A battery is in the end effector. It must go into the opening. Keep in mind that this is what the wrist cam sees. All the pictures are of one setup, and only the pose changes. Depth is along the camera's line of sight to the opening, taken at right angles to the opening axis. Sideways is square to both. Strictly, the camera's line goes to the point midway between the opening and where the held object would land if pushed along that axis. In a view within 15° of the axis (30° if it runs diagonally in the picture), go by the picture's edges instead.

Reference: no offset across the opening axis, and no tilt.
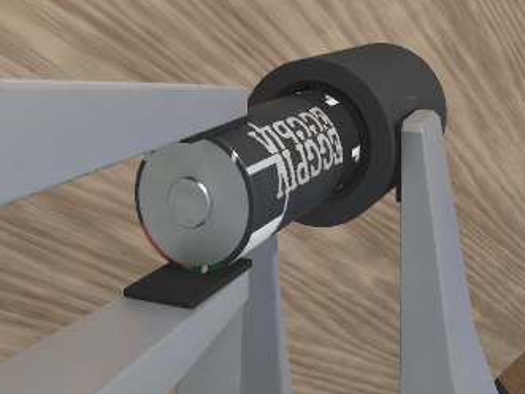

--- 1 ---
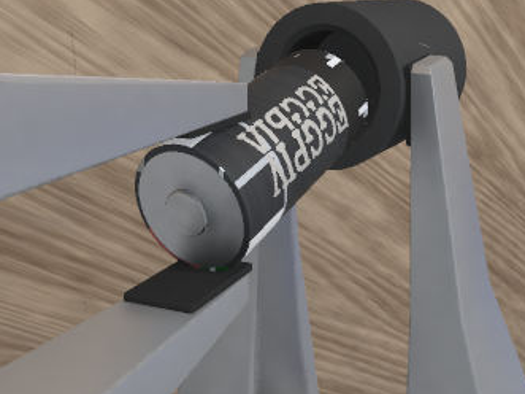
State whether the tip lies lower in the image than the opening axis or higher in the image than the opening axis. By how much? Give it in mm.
Lower, 3 mm
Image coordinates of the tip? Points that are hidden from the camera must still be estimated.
[319, 99]

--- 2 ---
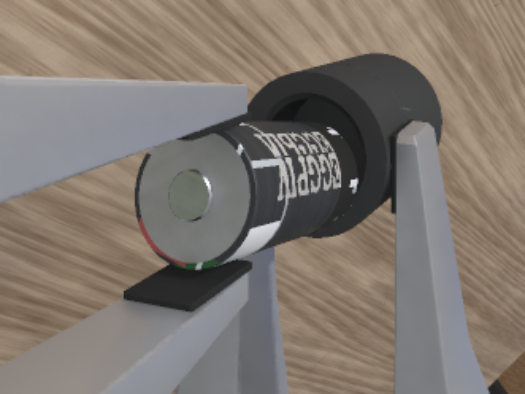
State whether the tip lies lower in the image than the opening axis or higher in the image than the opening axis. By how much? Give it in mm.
Lower, 5 mm
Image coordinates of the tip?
[308, 175]

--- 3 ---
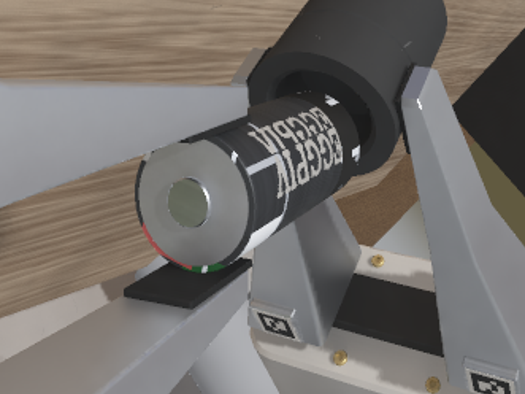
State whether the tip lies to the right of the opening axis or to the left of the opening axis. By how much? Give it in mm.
Right, 2 mm
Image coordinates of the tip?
[311, 143]

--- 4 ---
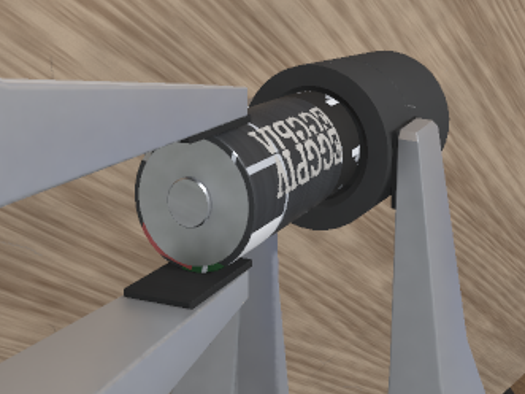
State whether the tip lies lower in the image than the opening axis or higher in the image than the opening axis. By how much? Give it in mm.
Higher, 1 mm
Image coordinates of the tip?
[311, 143]

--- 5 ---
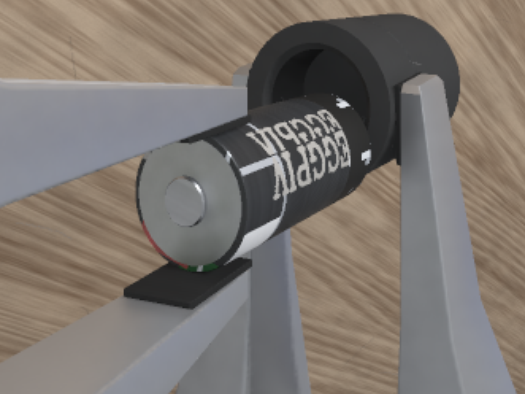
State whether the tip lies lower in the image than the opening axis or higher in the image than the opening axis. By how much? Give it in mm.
Lower, 10 mm
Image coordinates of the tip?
[323, 146]

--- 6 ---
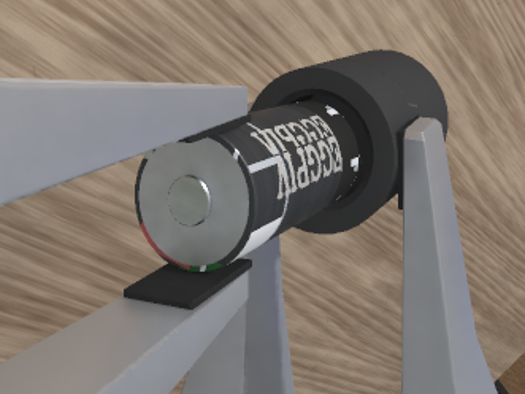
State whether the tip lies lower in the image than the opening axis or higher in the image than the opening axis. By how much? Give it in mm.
0 mm
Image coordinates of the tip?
[310, 154]

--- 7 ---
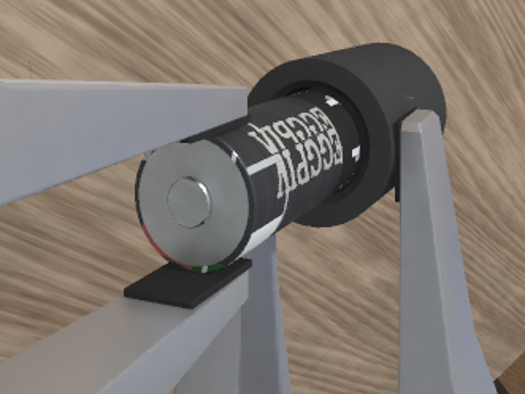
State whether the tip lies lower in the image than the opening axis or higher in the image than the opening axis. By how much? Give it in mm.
0 mm
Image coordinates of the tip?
[311, 143]
